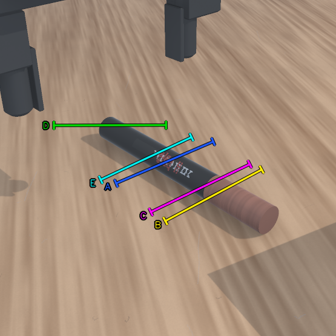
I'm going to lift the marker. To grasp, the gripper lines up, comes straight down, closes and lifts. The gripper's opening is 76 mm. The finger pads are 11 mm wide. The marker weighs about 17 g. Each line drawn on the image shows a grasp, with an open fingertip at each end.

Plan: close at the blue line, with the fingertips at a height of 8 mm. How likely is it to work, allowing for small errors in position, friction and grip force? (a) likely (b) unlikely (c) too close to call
a
